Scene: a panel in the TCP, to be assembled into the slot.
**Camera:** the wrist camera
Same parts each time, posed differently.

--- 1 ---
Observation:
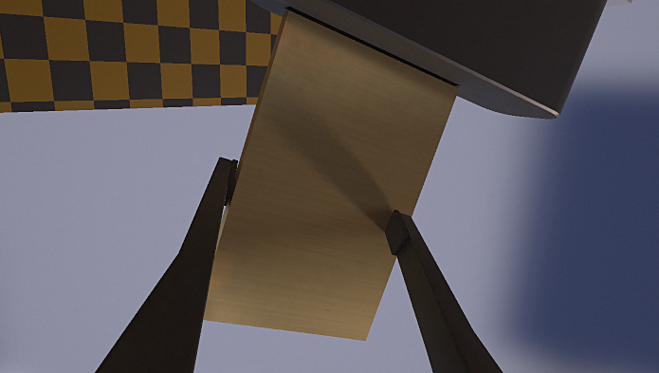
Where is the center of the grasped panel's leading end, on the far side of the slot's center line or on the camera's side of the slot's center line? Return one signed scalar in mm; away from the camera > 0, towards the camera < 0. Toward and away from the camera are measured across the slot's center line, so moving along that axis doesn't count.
0

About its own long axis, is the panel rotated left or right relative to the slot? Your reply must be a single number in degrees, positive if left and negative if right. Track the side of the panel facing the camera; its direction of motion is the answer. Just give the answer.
0

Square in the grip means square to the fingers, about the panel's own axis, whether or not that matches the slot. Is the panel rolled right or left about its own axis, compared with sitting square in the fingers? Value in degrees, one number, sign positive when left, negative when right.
-15

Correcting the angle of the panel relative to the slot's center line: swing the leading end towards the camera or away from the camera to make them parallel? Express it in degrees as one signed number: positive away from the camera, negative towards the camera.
0

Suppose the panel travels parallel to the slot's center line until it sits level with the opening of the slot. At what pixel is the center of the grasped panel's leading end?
x=380, y=50

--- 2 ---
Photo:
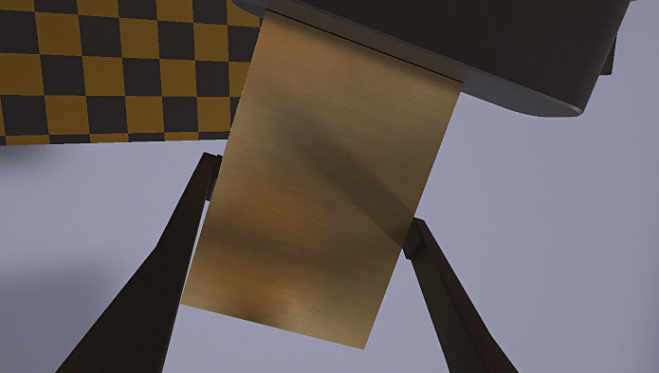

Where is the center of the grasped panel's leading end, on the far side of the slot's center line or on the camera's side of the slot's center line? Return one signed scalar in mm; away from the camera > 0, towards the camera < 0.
0

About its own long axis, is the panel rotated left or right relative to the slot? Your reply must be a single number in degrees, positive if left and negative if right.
0

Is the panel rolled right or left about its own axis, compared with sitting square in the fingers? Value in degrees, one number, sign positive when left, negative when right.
0

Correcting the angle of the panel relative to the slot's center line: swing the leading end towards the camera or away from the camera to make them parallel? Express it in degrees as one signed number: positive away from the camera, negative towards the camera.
0

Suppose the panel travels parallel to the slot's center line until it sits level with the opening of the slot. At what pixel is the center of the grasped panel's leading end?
x=367, y=47

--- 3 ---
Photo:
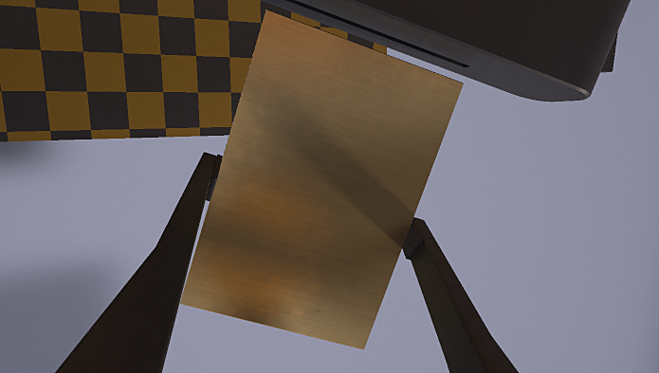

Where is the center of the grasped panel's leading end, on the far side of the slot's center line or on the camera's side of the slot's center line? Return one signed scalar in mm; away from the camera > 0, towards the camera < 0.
0

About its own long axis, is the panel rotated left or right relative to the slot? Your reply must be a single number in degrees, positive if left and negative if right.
0

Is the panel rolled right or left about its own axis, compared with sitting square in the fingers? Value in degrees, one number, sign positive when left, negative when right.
0

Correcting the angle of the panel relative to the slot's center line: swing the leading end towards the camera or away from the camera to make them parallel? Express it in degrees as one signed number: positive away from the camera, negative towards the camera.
0

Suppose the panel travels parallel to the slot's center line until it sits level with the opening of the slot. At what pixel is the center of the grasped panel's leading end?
x=373, y=31

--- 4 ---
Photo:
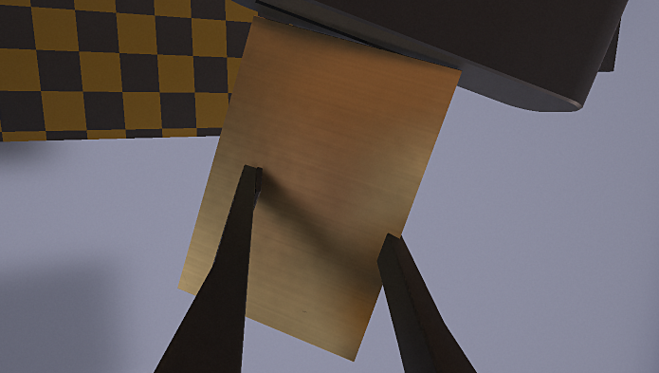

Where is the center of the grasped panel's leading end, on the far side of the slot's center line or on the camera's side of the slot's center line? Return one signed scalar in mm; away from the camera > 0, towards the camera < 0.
2

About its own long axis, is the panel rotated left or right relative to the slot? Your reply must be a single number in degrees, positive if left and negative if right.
23

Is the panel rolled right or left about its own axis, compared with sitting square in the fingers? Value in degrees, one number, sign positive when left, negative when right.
23

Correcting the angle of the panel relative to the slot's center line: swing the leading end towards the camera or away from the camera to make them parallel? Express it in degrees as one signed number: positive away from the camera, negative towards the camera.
1

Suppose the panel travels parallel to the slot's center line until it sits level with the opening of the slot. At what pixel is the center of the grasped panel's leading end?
x=354, y=40

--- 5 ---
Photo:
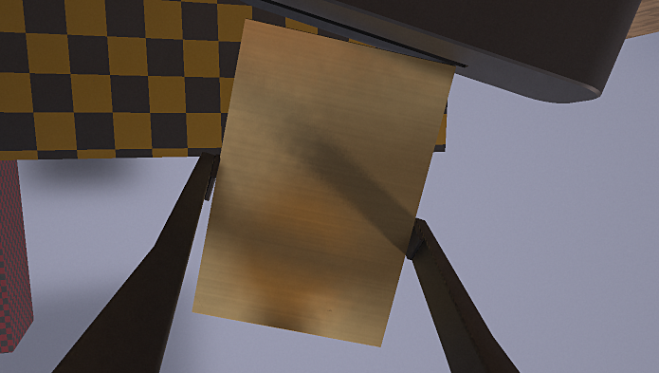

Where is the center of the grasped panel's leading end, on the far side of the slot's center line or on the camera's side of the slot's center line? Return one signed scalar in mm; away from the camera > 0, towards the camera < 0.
2

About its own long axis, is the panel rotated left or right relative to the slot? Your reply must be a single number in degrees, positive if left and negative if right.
-3

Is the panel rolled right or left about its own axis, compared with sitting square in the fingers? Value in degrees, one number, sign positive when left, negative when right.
6

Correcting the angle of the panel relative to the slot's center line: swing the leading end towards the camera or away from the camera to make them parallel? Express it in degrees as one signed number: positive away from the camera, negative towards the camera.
1

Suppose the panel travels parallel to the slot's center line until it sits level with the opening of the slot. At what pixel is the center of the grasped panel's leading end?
x=355, y=31

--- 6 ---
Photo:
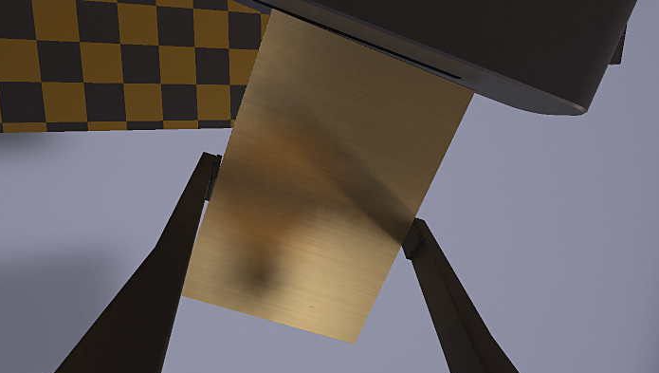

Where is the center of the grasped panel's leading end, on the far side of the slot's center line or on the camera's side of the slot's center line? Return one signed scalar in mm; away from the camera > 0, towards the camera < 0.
1

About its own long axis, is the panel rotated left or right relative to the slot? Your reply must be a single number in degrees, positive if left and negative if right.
0

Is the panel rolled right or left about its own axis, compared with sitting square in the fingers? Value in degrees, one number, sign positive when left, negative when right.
0

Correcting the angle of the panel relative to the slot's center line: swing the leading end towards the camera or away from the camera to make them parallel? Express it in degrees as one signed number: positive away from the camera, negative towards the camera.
6

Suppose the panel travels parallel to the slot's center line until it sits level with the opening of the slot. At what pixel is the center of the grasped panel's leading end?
x=378, y=47

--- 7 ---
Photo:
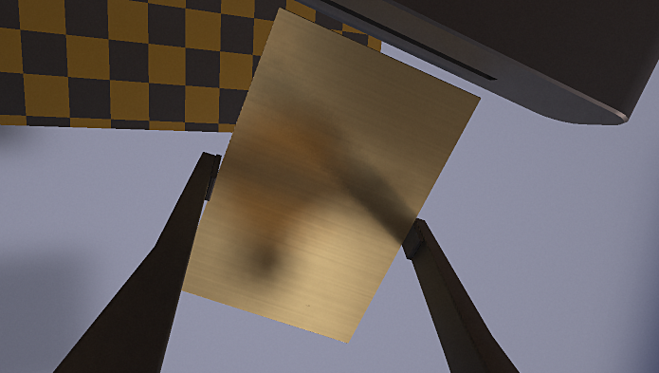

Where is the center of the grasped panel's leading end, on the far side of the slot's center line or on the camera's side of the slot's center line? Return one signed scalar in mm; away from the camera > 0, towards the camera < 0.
10

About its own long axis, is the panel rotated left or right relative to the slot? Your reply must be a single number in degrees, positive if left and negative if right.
2

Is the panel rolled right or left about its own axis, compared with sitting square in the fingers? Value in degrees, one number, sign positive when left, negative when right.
1

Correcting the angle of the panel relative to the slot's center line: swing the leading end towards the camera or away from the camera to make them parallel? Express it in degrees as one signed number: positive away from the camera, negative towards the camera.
10

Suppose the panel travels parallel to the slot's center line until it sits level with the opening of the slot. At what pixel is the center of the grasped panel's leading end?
x=388, y=41

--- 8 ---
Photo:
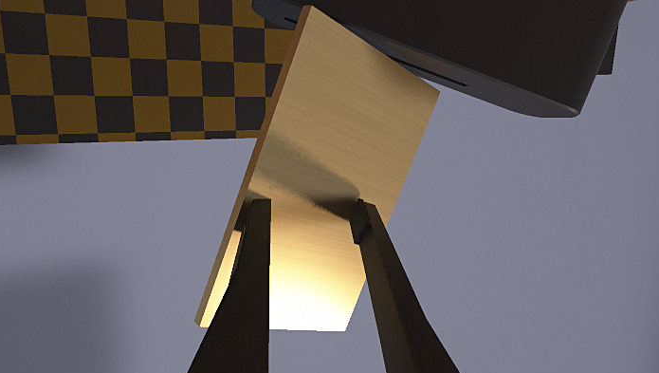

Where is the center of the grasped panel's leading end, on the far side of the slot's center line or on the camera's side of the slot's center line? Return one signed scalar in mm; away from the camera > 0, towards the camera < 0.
-10

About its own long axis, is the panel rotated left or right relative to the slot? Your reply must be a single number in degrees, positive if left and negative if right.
-31

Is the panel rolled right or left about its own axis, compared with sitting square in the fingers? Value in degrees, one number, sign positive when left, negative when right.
-31

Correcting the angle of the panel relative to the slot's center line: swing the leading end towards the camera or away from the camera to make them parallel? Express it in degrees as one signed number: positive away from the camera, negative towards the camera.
-2

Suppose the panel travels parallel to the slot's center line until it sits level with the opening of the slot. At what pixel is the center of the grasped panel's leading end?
x=383, y=47
